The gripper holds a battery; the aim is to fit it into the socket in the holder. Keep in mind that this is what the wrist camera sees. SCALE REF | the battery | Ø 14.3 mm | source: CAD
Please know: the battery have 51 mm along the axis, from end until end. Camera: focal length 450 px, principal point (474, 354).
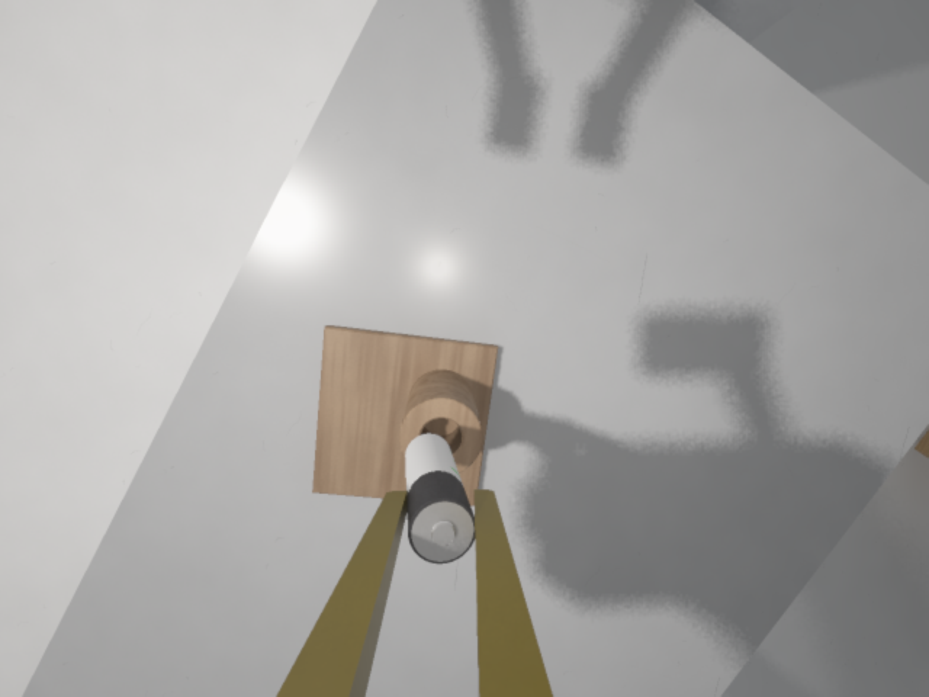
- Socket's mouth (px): (441, 438)
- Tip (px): (428, 455)
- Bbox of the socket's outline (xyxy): [420, 418, 462, 458]
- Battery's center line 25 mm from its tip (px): (434, 485)
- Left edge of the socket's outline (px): (420, 438)
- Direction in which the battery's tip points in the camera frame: [-0.16, -0.10, 0.98]
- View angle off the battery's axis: 18°
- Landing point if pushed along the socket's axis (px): (429, 433)

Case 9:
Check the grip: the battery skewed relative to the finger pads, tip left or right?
Left

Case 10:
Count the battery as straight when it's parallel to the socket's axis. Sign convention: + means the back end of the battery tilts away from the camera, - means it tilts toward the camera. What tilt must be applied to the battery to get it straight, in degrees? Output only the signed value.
+5

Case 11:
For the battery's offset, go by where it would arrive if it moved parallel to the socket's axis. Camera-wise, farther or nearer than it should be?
Nearer

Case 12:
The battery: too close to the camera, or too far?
Too close

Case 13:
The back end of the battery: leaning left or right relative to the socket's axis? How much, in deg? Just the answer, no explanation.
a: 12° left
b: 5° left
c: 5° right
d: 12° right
c

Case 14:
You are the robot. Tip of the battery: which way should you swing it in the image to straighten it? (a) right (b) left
a
